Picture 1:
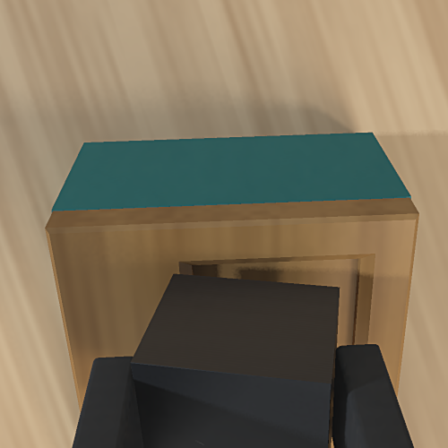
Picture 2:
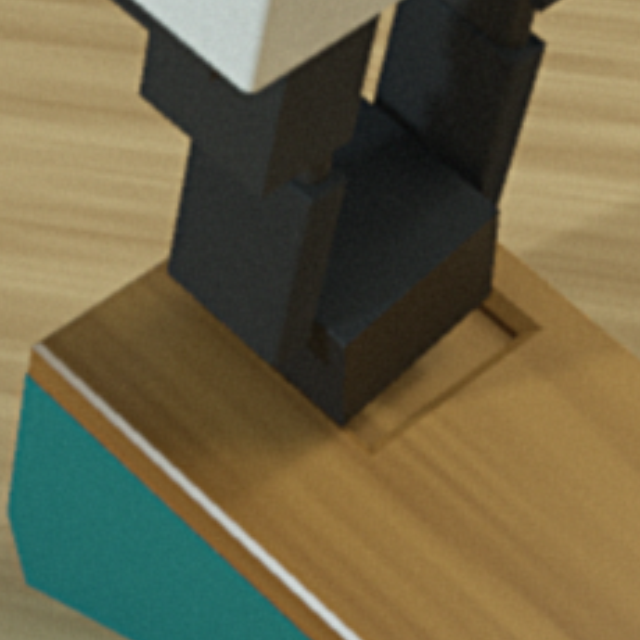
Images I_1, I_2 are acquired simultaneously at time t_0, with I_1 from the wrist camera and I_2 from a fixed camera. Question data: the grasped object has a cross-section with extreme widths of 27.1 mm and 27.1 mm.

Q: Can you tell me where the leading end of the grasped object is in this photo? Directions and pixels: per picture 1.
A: (256, 345)
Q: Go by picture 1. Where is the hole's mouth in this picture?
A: (277, 335)
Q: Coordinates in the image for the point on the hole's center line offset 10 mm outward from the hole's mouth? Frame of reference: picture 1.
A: (282, 374)
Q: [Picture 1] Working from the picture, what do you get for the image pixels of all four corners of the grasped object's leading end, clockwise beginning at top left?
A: (173, 273), (339, 286), (333, 411), (185, 394)
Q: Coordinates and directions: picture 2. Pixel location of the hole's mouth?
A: (368, 312)
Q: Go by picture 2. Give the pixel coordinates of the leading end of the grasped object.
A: (342, 294)
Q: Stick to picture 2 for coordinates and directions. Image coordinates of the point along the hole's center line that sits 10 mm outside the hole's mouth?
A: (381, 263)
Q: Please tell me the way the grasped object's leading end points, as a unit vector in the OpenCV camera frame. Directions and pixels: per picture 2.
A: [-0.04, 0.54, 0.84]
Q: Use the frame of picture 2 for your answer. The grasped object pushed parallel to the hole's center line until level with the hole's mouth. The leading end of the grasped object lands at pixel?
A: (337, 317)
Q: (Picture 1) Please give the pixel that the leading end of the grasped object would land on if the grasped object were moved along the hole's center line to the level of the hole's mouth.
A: (255, 327)
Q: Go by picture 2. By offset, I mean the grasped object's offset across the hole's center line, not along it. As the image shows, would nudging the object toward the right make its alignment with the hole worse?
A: No
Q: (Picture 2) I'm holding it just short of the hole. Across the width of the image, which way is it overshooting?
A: To the left.
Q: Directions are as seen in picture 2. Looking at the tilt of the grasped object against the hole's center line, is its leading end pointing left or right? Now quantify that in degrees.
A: 6° right
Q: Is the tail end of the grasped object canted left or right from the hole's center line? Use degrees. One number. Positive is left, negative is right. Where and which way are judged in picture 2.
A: +6
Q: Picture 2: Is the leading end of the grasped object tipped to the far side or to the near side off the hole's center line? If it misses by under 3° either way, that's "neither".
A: far side
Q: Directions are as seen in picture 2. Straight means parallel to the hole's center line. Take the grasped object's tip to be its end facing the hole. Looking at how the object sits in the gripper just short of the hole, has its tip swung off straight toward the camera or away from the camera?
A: Its tip has swung 11° away from the camera.
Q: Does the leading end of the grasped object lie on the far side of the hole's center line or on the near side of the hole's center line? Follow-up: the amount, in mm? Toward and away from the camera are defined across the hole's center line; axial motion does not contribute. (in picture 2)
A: 2 mm to the near side
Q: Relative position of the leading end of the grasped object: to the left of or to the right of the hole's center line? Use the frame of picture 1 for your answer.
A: left
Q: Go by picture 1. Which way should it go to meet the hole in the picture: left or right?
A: Right
